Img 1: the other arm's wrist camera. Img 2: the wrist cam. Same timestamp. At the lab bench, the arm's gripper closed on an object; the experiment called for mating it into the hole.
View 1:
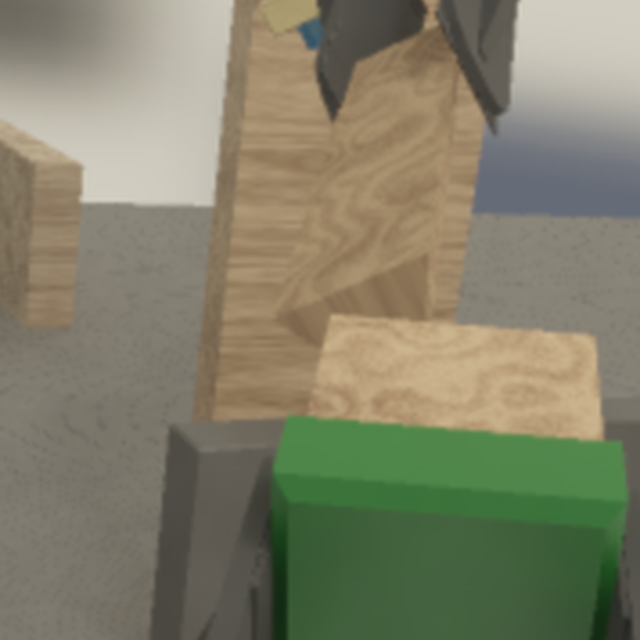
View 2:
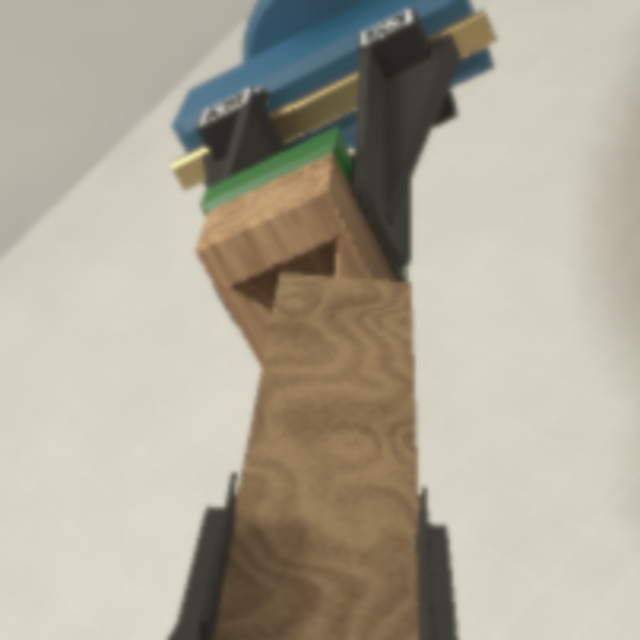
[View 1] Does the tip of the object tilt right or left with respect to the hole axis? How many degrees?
0°
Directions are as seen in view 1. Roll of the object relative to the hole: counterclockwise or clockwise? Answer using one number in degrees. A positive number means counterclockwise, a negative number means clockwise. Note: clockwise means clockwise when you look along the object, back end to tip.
-30
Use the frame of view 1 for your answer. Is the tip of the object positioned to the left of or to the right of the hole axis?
Left
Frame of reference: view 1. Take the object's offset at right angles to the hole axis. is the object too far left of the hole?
yes
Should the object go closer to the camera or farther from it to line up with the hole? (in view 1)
Farther
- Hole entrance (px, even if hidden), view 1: x=452, y=449
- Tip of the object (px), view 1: x=373, y=328
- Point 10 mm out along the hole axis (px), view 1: x=456, y=405
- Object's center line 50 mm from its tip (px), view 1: x=402, y=178
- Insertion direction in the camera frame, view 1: [-0.06, 0.51, -0.86]
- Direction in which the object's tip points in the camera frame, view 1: [-0.06, 0.51, -0.86]
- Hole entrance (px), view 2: x=298, y=293
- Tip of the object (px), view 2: x=343, y=312
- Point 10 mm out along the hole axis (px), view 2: x=295, y=314
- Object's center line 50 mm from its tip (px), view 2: x=331, y=457
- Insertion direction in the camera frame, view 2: [0.07, -0.49, 0.87]
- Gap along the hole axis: 24 mm
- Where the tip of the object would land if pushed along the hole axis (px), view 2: x=346, y=260
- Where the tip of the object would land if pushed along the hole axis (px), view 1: x=354, y=426
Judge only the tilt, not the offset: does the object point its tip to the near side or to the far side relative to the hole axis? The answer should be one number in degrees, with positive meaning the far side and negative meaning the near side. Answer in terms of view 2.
0
